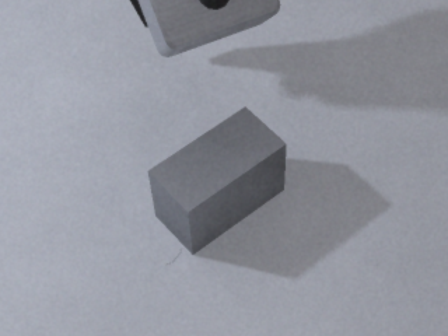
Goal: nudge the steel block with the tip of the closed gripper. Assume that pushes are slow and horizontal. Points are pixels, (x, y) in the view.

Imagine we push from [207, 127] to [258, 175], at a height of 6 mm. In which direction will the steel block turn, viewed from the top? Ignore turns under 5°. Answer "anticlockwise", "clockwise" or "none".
clockwise
